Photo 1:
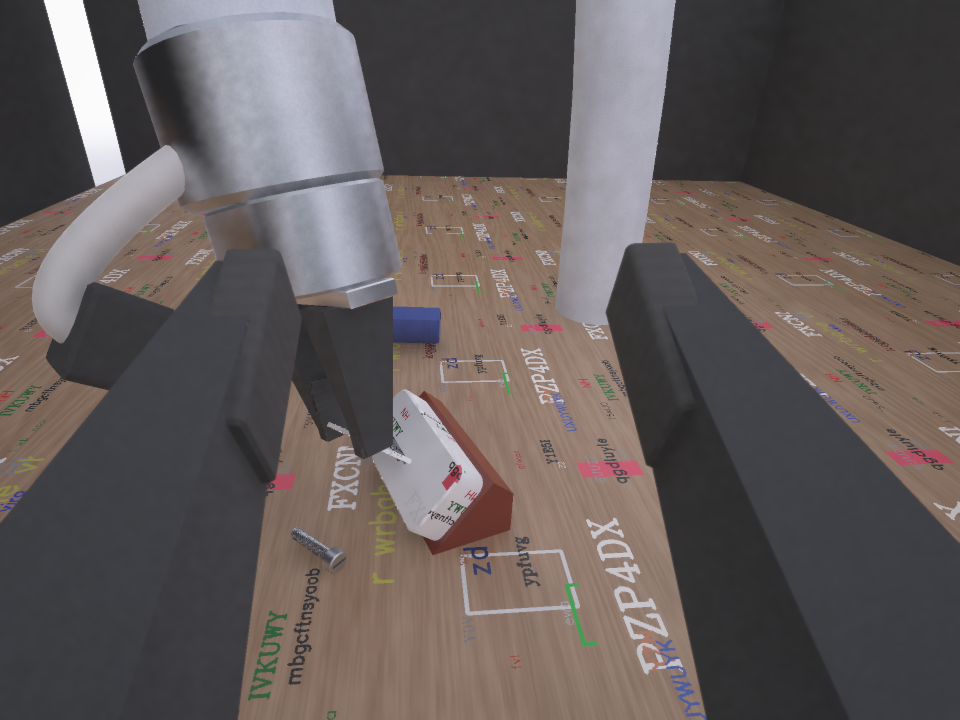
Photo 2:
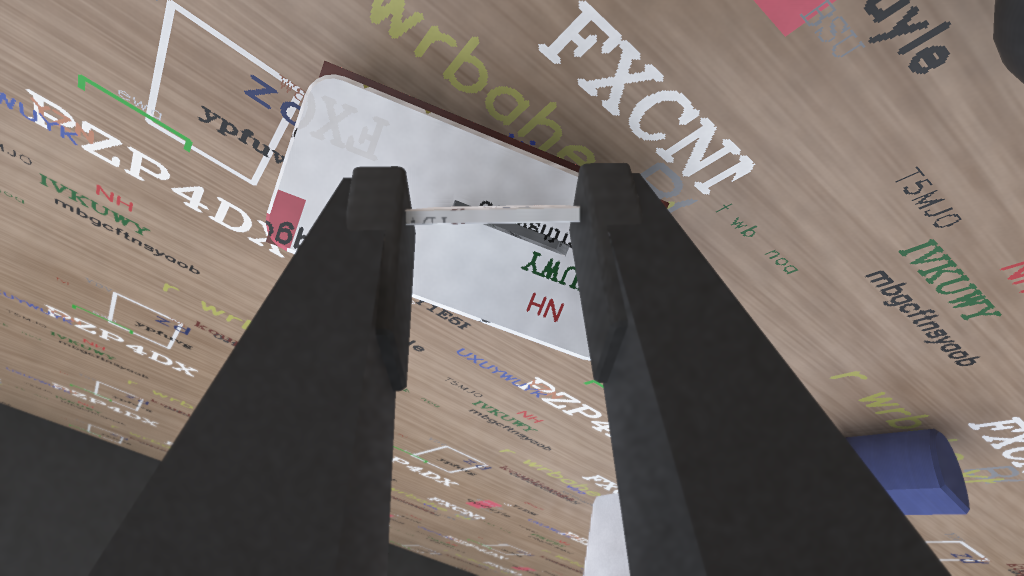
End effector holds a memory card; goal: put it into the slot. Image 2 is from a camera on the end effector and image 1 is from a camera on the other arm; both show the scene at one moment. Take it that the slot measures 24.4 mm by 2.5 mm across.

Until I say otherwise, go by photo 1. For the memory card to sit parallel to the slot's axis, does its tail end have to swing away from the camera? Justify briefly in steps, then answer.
If it were straight, the memory card would be seen about 55° from end-on
It's seen about 51° from end-on
Its tail end leans 55 - 51 = 4° toward the camera, so its leading end points away from the camera
So: Yes

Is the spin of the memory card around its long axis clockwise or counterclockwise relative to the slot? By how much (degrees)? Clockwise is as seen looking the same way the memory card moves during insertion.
Counterclockwise, 22 deg

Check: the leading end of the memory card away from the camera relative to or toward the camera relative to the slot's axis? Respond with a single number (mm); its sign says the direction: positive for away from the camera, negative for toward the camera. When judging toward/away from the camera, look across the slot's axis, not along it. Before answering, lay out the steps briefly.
Leading end at (395, 455), slot at (397, 447)
Gap along the axis ≈ 0.9 mm
Pushed straight in, it lands at (396, 455)
Its miss has a component of 3.4 px toward the camera
Scale that way ≈ 1.26 px/mm
Offset = 3.4 / 1.26 = 2.7 mm
So: -2.7
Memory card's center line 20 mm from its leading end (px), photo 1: (362, 439)
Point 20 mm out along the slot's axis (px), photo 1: (364, 430)
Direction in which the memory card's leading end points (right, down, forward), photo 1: [0.61, 0.43, 0.67]
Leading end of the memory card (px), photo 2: (498, 211)
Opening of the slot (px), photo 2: (511, 228)
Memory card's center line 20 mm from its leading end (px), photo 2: (495, 213)
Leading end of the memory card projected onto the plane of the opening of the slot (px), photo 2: (497, 211)

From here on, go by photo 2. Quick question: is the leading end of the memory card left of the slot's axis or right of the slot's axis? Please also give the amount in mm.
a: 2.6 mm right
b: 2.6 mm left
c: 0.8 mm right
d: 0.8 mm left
b
